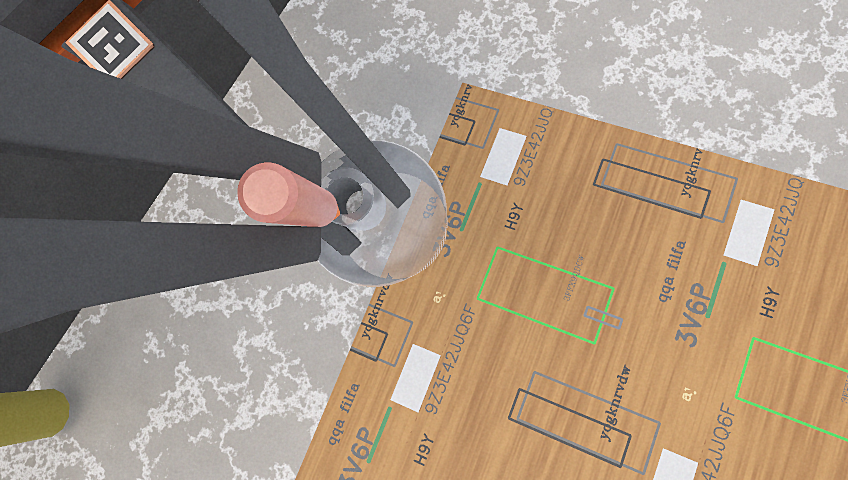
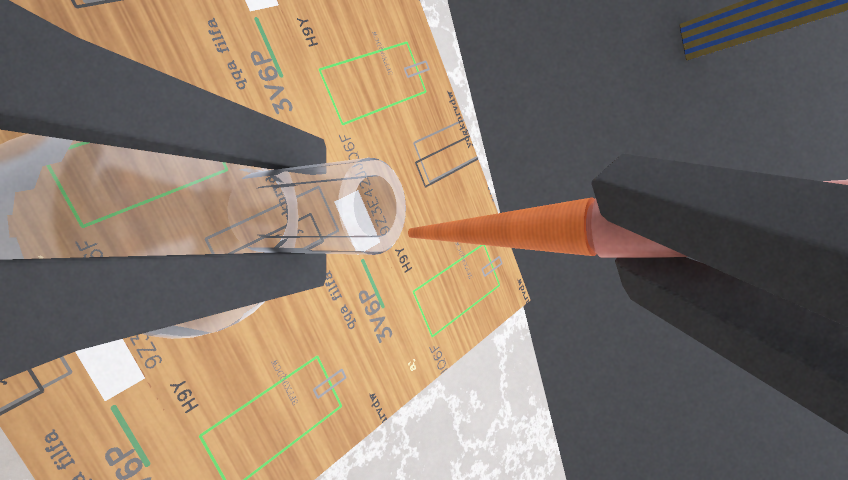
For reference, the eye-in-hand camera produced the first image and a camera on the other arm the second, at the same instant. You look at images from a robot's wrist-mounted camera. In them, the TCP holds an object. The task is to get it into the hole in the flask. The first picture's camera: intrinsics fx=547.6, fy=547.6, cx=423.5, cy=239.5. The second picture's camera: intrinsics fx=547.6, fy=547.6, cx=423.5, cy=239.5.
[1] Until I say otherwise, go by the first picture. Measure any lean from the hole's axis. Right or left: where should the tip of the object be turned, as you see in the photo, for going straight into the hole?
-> right
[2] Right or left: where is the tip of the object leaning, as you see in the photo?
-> left
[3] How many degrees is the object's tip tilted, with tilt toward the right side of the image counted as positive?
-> -4°
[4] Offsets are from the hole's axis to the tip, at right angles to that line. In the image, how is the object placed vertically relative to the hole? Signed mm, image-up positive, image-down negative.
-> -5.1 mm
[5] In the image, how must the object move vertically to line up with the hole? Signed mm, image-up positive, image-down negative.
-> +5.1 mm
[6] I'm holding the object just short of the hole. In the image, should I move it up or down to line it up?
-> up
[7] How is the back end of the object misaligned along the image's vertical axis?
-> Tilted down
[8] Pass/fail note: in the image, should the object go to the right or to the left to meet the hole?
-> To the right
